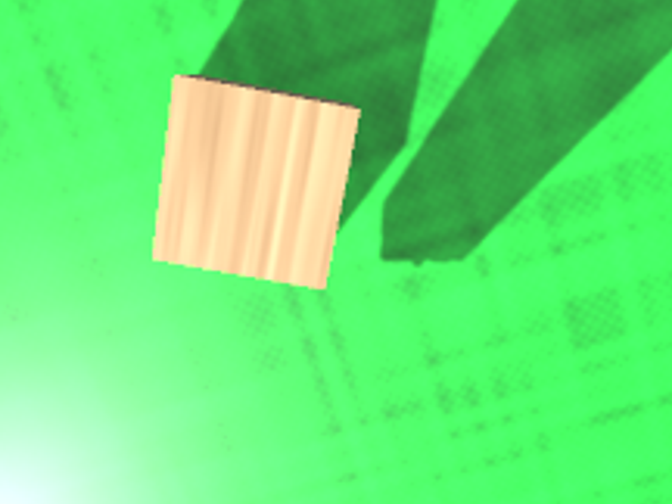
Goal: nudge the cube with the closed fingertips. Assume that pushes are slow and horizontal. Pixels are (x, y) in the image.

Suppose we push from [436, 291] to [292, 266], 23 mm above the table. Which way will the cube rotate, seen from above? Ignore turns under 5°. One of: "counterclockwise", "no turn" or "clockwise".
clockwise
